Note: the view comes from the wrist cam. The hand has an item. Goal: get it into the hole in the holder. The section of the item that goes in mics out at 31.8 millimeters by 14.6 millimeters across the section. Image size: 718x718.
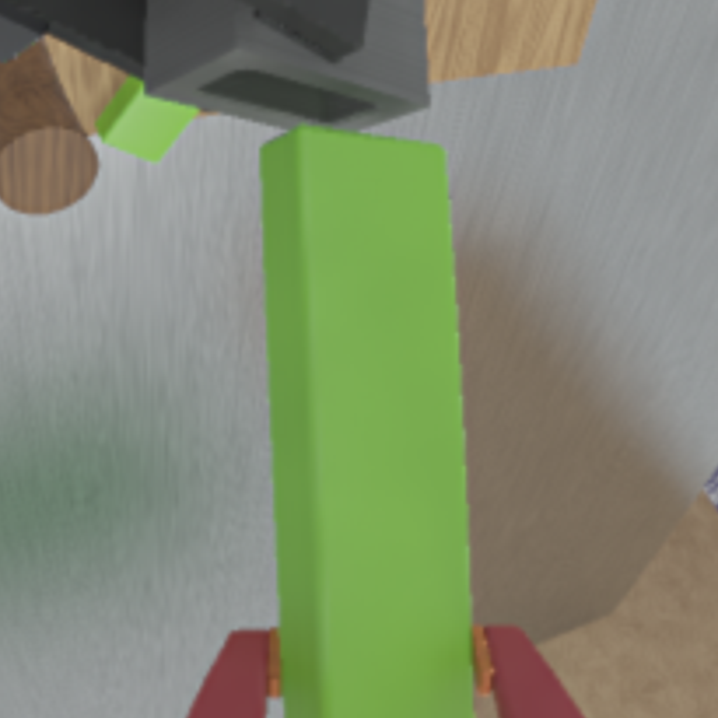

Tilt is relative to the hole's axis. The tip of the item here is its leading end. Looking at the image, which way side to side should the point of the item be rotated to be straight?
Right

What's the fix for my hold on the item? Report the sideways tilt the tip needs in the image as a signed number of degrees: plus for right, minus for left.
2°

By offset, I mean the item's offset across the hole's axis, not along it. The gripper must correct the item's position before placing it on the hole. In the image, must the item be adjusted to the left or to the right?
To the left

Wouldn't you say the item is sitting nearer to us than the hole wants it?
Yes
